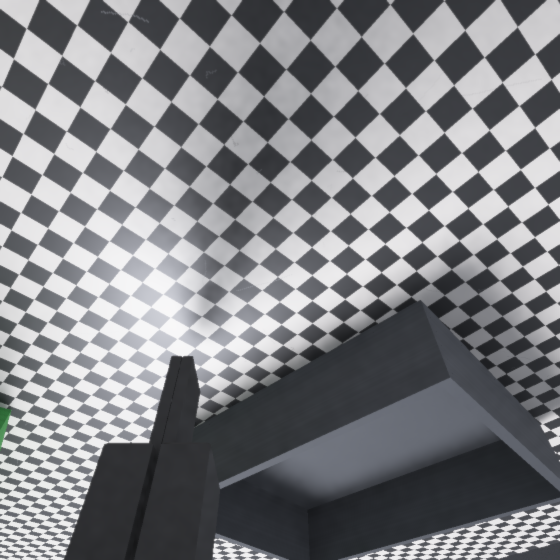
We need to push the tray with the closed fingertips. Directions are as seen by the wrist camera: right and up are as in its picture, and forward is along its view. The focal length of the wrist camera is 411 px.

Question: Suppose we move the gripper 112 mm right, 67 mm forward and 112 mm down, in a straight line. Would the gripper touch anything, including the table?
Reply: Yes.

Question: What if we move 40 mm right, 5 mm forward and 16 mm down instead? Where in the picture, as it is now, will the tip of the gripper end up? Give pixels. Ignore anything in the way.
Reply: (297, 413)

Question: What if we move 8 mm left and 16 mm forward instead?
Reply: (176, 364)
